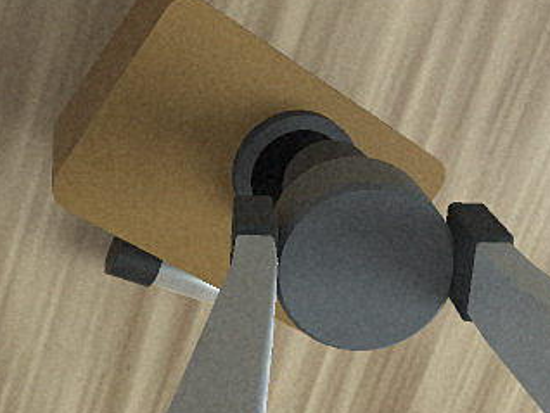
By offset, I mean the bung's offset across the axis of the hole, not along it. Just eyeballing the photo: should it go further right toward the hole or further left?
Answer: It should go further left.
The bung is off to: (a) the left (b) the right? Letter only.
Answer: b
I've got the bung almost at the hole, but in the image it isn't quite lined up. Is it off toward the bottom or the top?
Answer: top
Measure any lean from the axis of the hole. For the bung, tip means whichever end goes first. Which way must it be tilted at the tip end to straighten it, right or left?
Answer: left
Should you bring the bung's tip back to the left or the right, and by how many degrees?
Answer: The left, 11°
